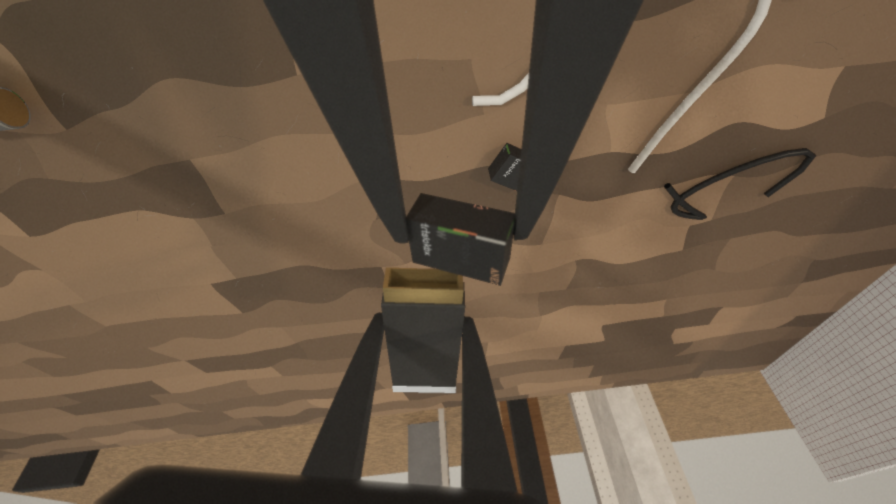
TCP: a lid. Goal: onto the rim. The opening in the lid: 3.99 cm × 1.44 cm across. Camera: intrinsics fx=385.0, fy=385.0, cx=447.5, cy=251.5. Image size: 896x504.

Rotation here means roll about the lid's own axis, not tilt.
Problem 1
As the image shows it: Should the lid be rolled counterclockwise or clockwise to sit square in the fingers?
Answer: counterclockwise
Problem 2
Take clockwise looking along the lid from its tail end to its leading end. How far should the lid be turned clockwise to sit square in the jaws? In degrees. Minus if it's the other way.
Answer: -20.0
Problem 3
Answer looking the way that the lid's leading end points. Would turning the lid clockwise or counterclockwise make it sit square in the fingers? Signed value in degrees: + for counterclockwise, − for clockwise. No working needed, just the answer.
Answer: 20.0
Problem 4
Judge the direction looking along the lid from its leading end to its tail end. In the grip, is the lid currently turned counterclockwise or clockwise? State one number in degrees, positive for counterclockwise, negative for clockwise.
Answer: 20.0
